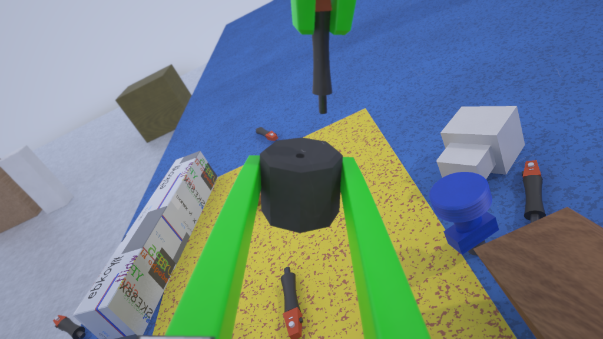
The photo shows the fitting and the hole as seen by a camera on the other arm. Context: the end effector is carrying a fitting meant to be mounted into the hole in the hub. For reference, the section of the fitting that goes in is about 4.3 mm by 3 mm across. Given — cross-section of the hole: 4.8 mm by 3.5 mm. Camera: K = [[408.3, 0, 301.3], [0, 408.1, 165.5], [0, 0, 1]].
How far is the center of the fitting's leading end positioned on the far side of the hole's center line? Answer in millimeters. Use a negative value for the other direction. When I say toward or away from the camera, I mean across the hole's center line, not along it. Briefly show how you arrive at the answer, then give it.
Tip at [322, 112], hole at [300, 155]
Gap along the axis ≈ 18.6 mm
Pushed straight in, it lands at [321, 155]
Its miss has a component of 0.4 px away from the camera
Scale that way ≈ 0.96 px/mm
Offset = 0.4 / 0.96 = 0.4 mm
Final answer: 0.4
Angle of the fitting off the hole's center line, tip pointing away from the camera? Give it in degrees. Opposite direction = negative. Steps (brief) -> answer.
If it were straight, the fitting would be seen about 73° from end-on
It's seen about 73° from end-on
Its back end leans 73 - 73 = 0°
Final answer: 0
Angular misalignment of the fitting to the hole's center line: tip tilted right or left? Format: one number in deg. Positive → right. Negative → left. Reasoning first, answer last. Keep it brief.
Tip at [322, 112]
30 mm back along its center line: [320, 33]
If it were straight, that would be at [326, 33]
The difference has a component of 5.6 px left
At about 2.74 px/mm, that's 5.6 / 2.74 = 2.0 mm
Its back end leans asin(2.0 / 30) = 4° that way, so its tip points right
Final answer: 4
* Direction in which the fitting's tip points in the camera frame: [0.05, 0.91, 0.41]
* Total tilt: 4°
